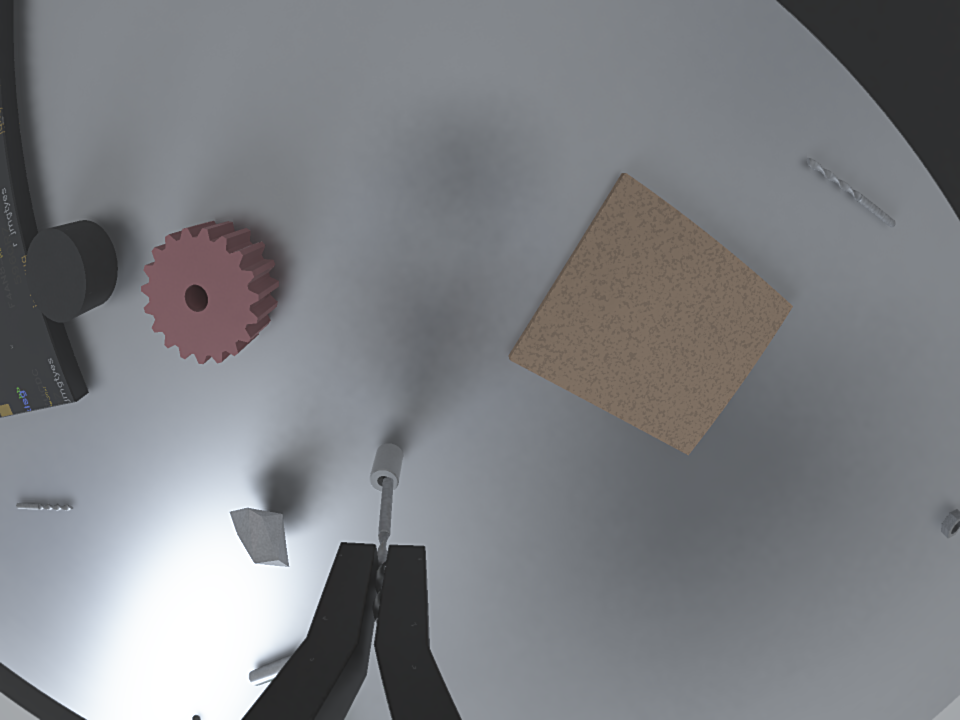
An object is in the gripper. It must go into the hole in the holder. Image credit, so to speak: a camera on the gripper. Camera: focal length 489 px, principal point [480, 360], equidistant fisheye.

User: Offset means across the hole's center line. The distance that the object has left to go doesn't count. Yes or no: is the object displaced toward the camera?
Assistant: Yes

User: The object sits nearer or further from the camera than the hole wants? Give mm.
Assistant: Nearer, 2.6 mm.

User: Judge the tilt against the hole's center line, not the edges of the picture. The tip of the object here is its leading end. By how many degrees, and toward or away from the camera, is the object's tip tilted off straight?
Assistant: 2.8 degrees, toward the camera.

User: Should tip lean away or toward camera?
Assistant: away

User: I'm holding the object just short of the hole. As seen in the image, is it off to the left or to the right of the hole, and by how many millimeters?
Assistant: To the right, 1.3 mm

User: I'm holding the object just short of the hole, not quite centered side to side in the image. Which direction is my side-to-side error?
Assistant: Rightward.

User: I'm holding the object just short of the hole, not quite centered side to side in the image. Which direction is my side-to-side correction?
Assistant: Leftward.

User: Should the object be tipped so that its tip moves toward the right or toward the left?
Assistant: Its tip should move toward the right.
